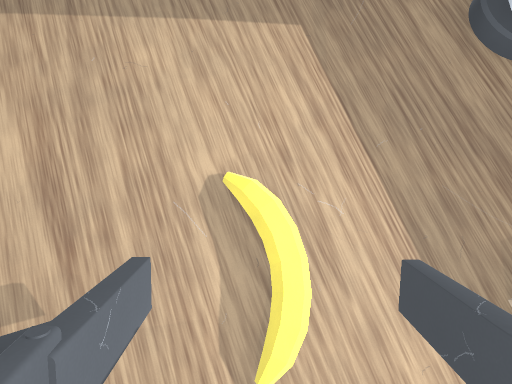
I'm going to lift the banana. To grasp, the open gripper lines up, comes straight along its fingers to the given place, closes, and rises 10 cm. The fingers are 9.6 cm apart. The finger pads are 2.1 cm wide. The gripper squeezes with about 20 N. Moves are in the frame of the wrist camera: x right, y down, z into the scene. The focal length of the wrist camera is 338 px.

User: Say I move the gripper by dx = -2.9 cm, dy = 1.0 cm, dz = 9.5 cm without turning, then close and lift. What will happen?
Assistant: A finger hits the banana on the way in.

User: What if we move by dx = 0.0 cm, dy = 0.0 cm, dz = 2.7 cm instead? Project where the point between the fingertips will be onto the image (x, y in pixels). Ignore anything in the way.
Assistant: (272, 268)

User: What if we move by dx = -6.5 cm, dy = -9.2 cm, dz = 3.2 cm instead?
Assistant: (136, 75)

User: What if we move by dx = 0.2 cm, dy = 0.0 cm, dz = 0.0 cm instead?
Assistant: (280, 284)

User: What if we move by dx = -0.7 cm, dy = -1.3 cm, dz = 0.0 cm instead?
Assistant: (257, 251)

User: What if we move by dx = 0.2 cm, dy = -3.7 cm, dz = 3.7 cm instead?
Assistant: (275, 188)

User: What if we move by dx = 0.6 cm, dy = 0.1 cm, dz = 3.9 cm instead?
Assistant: (283, 264)
